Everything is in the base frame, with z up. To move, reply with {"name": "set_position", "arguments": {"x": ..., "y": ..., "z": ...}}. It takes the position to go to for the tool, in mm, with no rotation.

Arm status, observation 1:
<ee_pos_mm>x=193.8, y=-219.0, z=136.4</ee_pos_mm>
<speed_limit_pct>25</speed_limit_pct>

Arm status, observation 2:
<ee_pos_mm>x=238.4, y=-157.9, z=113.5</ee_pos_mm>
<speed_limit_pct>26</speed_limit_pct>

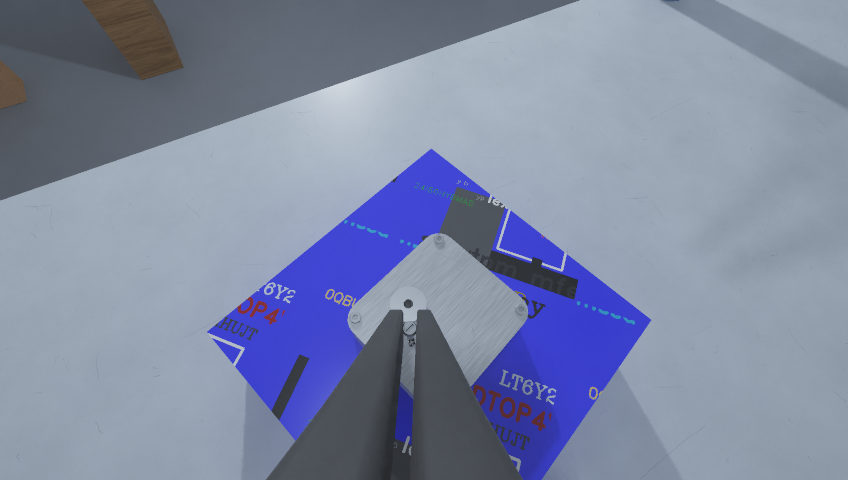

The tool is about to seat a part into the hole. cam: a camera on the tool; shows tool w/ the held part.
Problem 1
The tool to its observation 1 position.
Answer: {"name": "set_position", "arguments": {"x": 193.8, "y": -219.0, "z": 136.4}}
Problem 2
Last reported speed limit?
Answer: 26%
